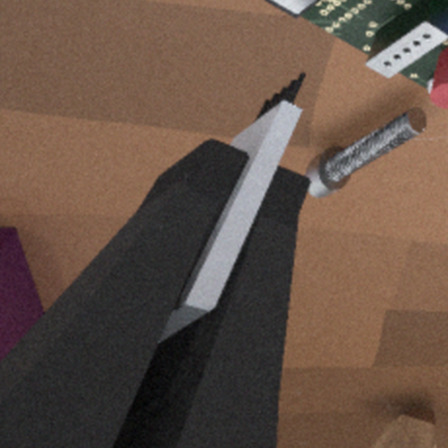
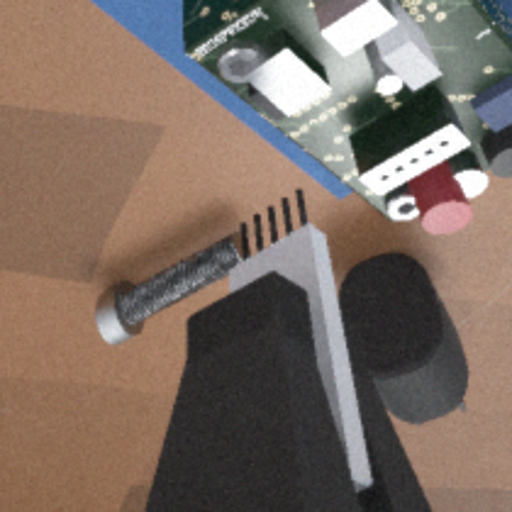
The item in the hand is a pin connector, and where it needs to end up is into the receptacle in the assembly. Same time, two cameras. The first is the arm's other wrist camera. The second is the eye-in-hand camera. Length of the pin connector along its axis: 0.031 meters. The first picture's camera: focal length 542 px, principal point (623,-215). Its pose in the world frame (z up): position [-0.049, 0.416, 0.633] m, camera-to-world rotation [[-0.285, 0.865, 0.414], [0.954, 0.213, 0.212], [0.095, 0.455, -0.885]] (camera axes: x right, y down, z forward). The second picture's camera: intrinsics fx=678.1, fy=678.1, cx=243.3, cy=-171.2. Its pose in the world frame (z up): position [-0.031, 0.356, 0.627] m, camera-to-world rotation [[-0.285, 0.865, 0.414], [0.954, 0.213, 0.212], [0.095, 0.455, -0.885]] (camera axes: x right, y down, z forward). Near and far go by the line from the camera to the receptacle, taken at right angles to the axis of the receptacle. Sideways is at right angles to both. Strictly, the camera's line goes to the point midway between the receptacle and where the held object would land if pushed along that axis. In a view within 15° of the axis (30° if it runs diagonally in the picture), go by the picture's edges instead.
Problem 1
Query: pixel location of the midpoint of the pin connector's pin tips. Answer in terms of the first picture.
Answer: (285,88)
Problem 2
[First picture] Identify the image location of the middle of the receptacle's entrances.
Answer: (406,50)
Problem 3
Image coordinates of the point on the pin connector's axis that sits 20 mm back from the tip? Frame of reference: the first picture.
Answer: (219,221)
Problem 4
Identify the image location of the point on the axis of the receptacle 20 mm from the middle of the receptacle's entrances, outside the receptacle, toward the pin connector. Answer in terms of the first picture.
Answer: (371,172)
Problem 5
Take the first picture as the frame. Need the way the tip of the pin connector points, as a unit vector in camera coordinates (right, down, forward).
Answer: [-0.08, -0.46, 0.88]
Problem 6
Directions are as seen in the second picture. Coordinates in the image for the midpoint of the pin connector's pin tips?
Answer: (270,207)
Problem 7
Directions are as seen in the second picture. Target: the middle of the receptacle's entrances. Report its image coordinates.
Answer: (414,161)
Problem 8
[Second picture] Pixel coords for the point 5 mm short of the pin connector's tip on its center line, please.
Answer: (275,243)
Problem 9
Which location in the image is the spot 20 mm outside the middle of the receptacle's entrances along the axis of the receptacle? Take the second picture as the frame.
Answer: (468,313)
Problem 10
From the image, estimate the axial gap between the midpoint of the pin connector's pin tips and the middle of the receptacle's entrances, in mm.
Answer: 2
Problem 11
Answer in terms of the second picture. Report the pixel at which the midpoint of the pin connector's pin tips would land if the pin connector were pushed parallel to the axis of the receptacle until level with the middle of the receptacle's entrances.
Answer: (268,193)
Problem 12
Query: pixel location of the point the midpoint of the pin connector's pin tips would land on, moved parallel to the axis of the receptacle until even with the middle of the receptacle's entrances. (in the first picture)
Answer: (290,76)
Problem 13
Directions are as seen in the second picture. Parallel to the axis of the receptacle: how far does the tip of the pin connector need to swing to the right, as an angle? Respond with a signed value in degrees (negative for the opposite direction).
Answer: -1
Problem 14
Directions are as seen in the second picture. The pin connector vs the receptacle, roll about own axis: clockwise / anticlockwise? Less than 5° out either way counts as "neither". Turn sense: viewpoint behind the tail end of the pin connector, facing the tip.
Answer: neither
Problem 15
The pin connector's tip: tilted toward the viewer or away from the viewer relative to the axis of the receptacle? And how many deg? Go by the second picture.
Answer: 0°
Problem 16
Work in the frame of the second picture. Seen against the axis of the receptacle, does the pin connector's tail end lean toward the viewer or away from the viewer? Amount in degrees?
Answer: 0°
